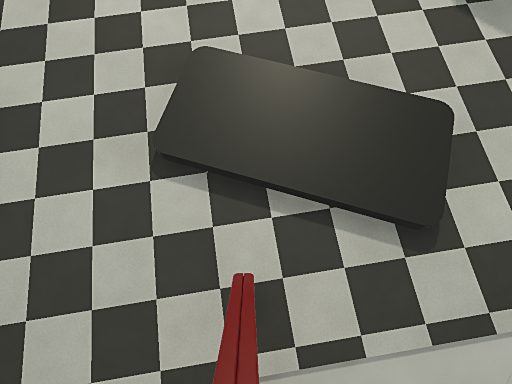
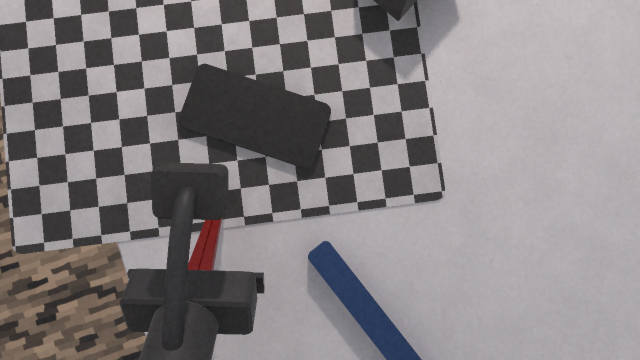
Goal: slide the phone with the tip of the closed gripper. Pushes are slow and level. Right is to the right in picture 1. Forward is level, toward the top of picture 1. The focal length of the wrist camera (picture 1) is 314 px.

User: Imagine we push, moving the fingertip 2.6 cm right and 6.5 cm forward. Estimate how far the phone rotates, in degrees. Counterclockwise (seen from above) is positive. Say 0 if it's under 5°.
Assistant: 0
